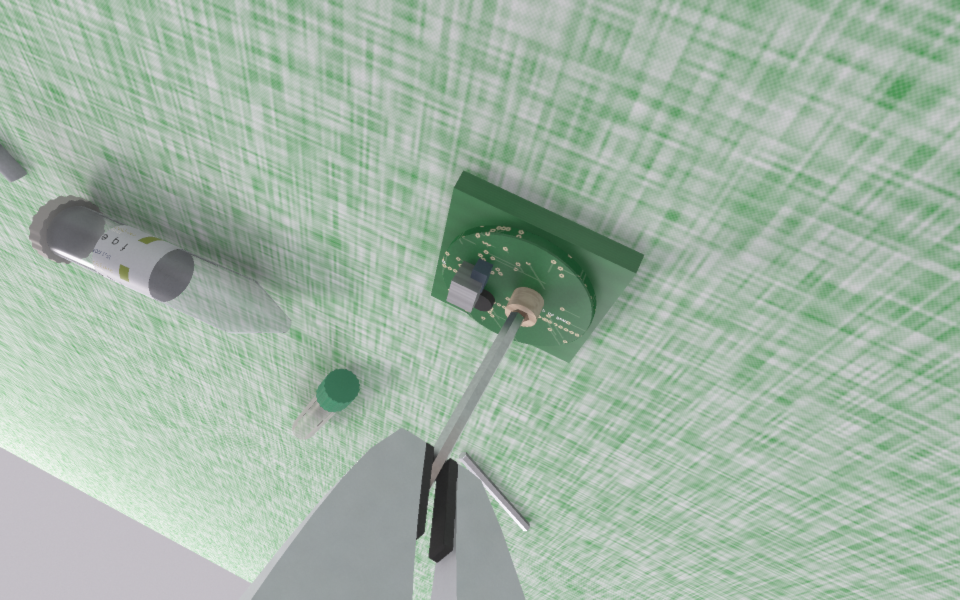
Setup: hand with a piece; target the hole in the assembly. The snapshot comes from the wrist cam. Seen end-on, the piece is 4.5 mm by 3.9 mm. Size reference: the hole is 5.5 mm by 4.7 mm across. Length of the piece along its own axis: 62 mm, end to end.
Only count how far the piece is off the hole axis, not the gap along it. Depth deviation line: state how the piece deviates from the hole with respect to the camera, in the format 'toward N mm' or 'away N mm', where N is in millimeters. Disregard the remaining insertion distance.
toward 1 mm
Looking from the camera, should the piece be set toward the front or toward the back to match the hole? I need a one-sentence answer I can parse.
It should be set toward the back.
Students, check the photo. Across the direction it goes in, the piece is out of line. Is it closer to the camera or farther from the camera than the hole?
Closer
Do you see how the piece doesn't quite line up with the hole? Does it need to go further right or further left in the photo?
It needs to go further right.
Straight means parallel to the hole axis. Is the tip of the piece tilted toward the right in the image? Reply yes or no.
yes
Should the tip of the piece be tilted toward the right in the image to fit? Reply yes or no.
no
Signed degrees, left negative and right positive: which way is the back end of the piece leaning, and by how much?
-3°
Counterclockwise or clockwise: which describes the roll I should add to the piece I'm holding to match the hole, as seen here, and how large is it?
Counterclockwise, 24°.
